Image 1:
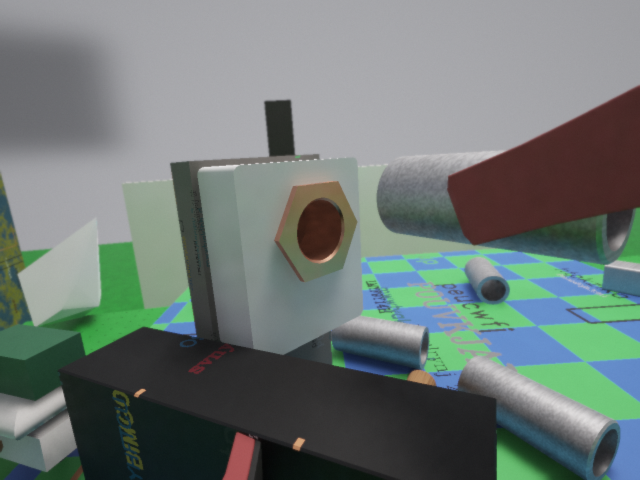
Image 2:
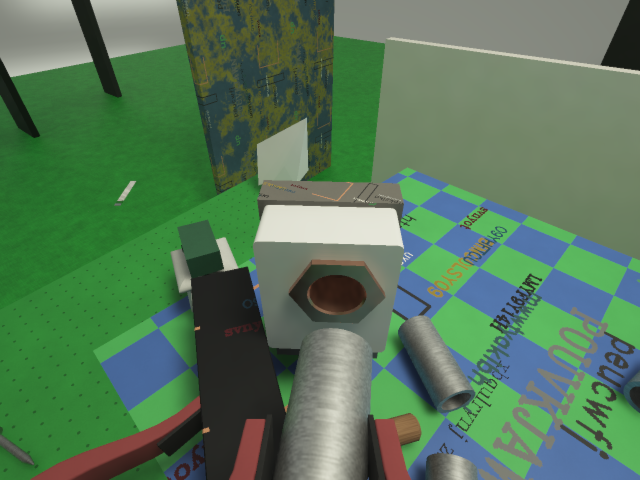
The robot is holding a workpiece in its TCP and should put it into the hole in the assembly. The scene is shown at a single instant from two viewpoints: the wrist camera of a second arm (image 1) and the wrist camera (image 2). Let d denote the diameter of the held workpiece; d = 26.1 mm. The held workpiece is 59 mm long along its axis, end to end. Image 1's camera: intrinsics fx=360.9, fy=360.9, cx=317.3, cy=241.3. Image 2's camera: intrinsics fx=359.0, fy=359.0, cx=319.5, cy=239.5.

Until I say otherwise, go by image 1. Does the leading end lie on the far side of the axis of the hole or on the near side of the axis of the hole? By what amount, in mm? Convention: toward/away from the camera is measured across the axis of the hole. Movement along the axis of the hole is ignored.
near side, 3.4 mm
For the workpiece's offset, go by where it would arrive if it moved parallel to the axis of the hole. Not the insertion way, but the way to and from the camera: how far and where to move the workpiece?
3.4 mm farther from the camera
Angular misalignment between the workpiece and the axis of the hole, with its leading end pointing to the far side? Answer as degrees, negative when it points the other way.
5
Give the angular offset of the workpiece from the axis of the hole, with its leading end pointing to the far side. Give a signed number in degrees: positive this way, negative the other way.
5
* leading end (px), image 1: (403, 195)
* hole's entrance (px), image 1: (322, 230)
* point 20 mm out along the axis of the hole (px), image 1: (357, 235)
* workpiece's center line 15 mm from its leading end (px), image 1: (441, 197)
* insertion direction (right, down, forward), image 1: [-0.68, -0.12, 0.72]
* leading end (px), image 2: (336, 350)
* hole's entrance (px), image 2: (336, 295)
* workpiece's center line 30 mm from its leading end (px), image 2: (325, 436)
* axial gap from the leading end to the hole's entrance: 41.5 mm
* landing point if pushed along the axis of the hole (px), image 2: (337, 271)
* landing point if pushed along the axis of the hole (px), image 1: (319, 192)
